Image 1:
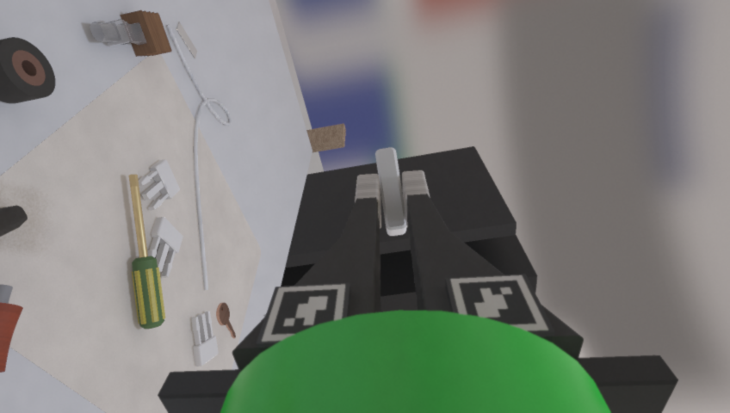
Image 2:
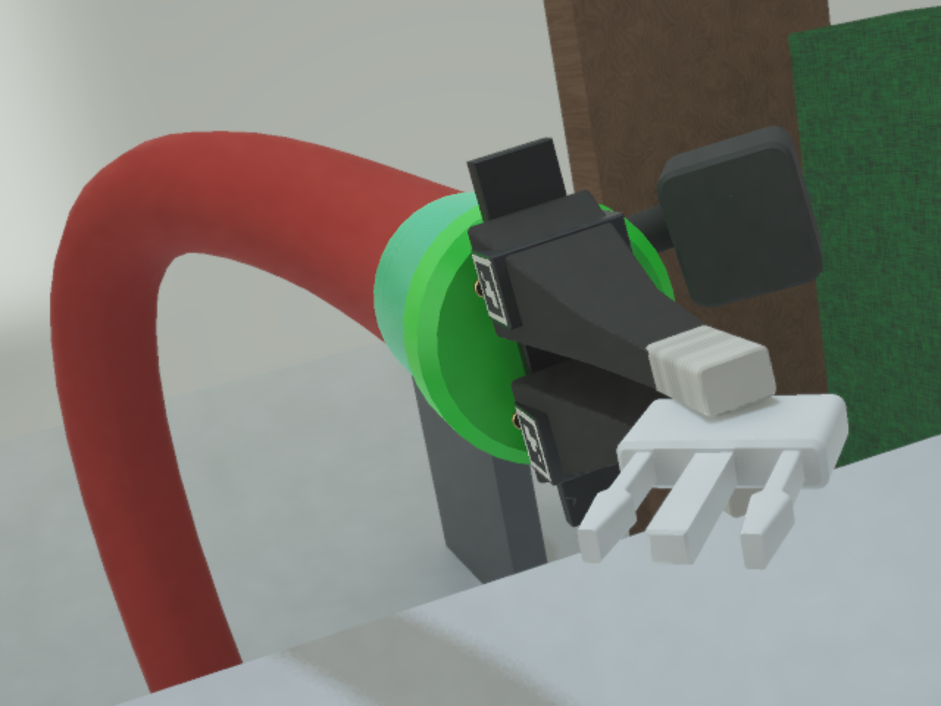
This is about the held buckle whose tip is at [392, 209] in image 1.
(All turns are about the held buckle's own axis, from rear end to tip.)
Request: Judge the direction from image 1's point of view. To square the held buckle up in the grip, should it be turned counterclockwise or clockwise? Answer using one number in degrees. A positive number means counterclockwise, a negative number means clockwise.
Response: -5
